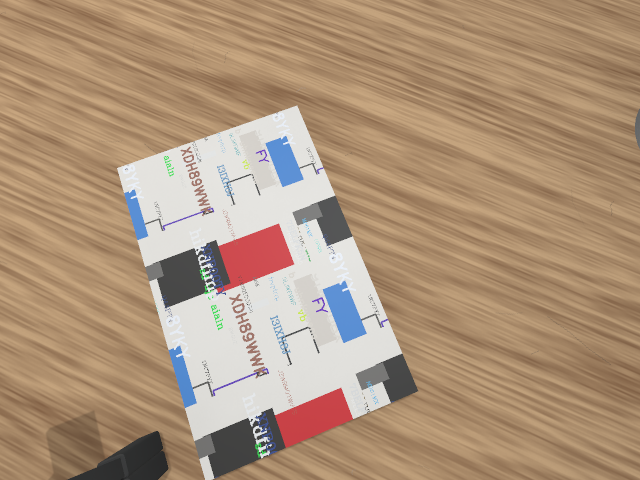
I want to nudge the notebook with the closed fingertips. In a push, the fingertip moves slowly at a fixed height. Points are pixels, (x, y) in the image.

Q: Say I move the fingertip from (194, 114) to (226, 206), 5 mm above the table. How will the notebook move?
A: It slides along with almost no turn.

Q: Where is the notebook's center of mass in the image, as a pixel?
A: (259, 273)
